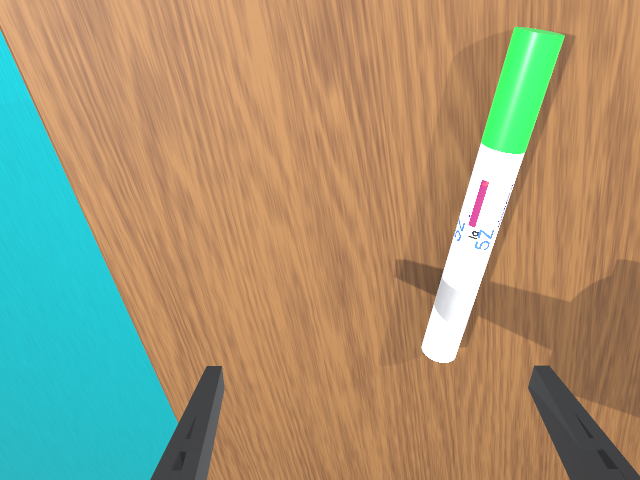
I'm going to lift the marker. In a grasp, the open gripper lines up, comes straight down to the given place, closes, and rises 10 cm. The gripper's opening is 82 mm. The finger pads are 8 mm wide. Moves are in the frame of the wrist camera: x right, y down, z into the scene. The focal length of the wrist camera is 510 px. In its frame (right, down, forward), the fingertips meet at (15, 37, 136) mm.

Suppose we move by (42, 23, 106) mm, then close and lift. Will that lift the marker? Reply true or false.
false

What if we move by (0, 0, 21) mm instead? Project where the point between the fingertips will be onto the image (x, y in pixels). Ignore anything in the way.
(369, 358)

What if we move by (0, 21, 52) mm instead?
(361, 396)

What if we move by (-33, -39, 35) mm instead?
(265, 234)

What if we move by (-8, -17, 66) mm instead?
(338, 289)

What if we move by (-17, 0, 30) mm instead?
(315, 352)

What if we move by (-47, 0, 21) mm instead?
(216, 358)

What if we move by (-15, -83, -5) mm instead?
(322, 57)

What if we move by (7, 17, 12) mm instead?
(395, 424)
